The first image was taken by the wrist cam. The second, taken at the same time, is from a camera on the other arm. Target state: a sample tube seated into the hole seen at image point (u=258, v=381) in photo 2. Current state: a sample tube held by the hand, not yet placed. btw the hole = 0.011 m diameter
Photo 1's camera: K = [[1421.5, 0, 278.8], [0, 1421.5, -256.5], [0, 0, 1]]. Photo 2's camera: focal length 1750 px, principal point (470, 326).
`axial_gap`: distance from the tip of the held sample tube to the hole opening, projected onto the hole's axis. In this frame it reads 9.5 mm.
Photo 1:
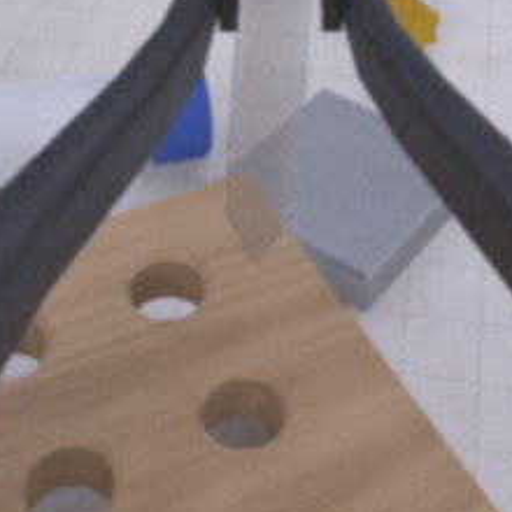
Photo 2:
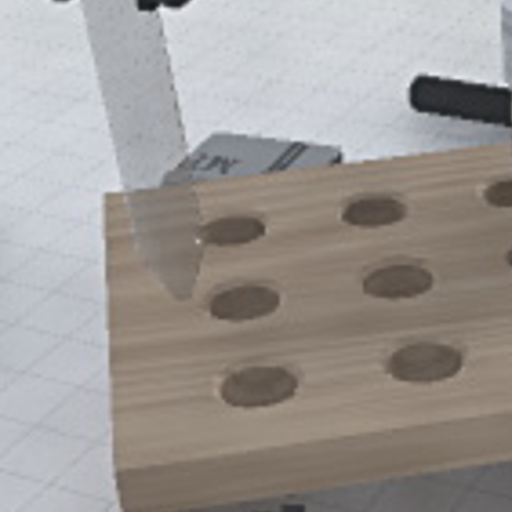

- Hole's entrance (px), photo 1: (167, 284)
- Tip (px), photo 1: (255, 256)
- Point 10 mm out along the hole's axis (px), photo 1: (167, 228)
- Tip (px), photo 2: (183, 297)
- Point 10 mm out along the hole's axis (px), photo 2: (250, 320)
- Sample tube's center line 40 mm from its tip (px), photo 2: (126, 34)
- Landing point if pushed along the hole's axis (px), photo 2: (191, 354)
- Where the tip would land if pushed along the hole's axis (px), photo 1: (253, 310)
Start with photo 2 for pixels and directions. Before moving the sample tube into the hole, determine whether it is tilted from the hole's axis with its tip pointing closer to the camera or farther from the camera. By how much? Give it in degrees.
Farther, 1 degree
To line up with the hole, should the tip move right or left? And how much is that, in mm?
Right, 8.6 mm
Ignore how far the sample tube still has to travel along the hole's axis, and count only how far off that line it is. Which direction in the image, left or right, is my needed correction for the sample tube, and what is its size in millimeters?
Right, 8.6 mm
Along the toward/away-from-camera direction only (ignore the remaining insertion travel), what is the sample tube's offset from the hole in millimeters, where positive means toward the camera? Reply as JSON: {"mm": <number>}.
{"mm": -9.6}
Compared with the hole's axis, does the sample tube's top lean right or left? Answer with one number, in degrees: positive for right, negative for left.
-3
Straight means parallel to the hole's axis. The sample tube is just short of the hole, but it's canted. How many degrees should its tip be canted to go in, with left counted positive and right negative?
+3°
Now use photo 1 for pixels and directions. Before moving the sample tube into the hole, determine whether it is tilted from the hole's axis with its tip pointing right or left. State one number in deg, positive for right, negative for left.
-2
